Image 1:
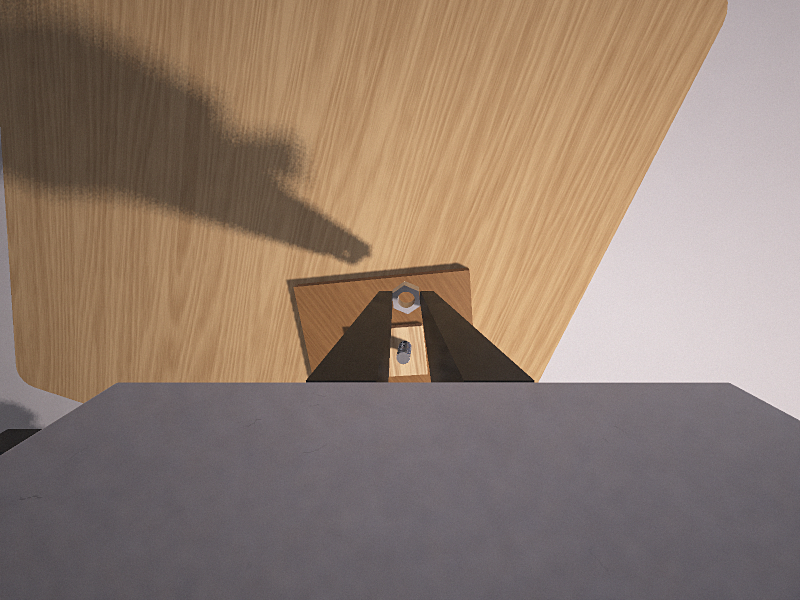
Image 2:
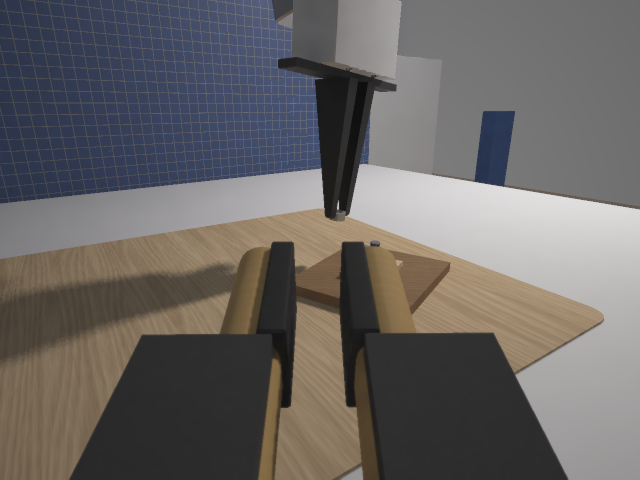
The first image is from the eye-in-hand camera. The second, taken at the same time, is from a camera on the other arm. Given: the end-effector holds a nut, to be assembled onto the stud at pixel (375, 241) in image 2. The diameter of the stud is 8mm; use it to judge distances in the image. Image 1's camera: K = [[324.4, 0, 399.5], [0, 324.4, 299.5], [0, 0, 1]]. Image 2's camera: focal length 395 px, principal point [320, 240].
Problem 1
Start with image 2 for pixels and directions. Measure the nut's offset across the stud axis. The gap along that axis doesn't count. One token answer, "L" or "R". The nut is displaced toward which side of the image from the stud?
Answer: L

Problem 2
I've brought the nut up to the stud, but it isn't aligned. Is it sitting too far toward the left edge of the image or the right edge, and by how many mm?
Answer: The left edge, 31.7 mm

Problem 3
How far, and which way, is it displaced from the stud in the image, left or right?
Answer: 31.7 mm left

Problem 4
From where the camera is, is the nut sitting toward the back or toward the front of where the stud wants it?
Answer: back

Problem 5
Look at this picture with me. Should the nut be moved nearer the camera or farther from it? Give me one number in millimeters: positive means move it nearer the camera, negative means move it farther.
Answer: +24.9 mm
